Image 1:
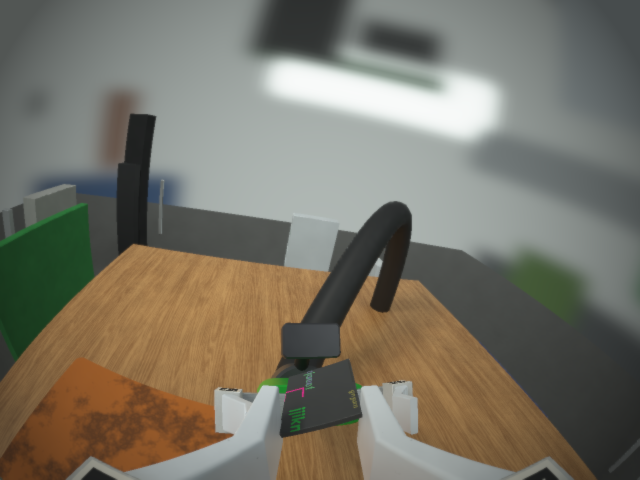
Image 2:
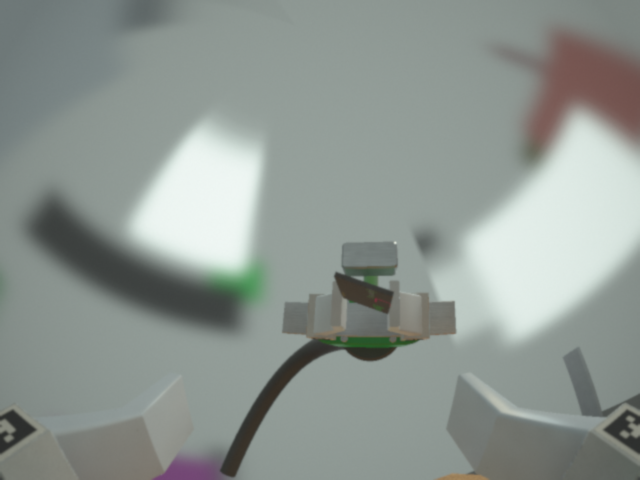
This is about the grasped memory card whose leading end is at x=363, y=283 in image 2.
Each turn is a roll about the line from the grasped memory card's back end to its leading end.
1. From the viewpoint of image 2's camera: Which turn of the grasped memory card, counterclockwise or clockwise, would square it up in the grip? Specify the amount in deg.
20° counterclockwise

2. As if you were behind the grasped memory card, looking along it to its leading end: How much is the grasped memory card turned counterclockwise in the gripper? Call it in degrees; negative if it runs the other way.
20

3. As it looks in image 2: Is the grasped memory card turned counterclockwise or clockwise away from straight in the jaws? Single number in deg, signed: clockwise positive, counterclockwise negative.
20
